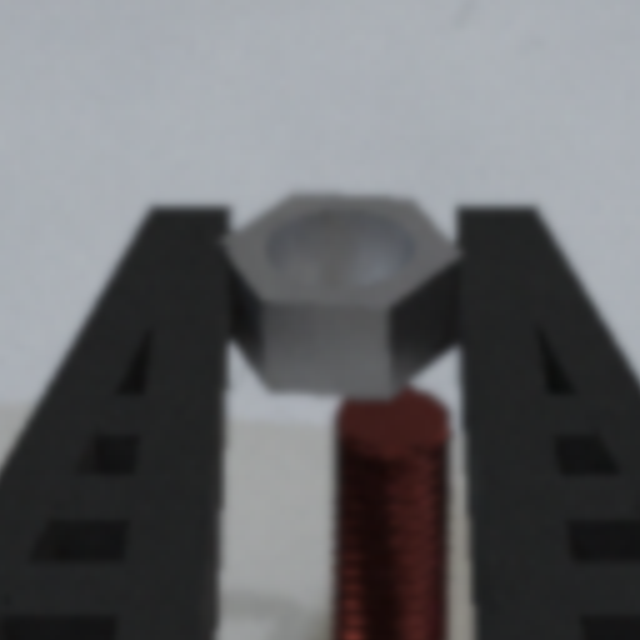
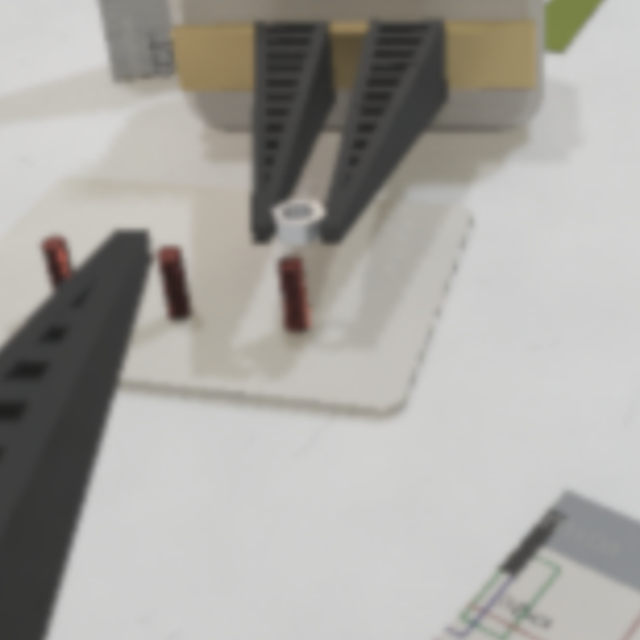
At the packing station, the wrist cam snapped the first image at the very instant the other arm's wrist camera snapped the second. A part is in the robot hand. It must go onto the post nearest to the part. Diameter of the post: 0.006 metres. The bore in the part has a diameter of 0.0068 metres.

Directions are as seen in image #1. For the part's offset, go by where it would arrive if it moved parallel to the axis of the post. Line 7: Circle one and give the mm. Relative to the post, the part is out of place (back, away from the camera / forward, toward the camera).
Forward, toward the camera, 2.2 mm
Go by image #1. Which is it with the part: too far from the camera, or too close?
Too close to the camera, 2.2 mm.
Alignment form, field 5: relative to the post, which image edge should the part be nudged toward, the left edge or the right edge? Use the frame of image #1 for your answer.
Right edge
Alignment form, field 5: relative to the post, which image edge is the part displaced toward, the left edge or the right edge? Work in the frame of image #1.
Left edge
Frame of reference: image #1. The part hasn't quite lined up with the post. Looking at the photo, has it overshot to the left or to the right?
It has overshot to the left.
